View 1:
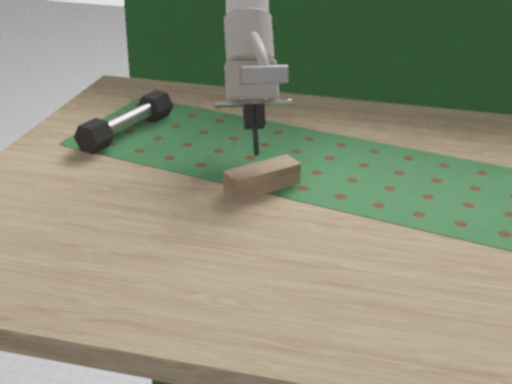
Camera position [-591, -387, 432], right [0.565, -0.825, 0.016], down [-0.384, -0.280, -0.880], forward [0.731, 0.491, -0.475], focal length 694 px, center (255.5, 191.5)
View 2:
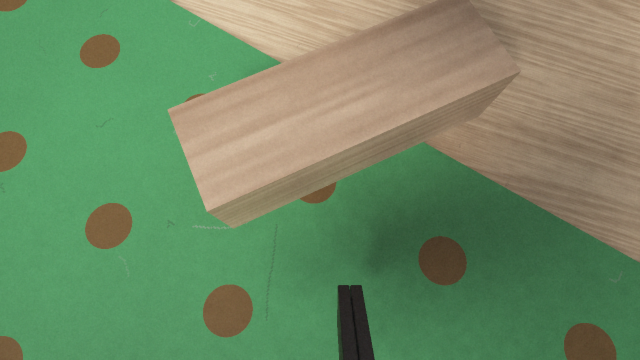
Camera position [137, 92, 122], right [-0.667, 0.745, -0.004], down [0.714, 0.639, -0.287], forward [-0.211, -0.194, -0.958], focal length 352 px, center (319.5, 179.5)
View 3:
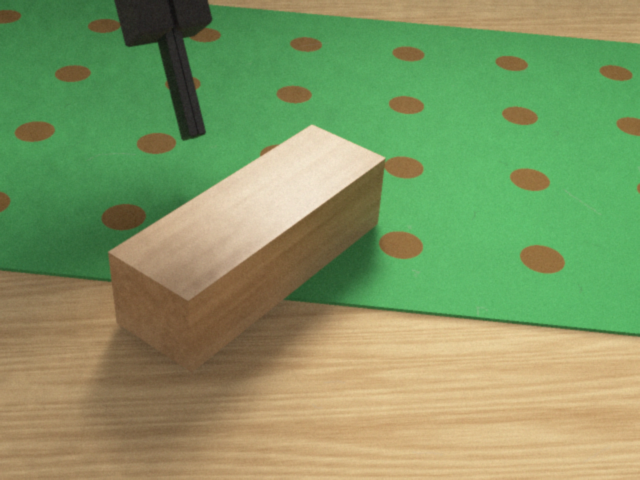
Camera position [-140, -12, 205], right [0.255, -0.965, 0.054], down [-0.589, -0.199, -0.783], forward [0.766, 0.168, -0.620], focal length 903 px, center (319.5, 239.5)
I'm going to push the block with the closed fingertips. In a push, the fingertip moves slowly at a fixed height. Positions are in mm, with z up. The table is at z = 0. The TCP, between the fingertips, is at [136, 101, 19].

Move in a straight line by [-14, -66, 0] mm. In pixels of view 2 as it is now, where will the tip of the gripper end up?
[219, 124]

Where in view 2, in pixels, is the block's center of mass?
[344, 113]

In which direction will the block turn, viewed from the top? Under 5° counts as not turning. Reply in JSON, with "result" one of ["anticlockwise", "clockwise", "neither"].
{"result": "clockwise"}

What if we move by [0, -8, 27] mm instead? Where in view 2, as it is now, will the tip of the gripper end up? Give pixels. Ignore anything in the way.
[328, 281]

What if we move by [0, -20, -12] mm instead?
[297, 258]
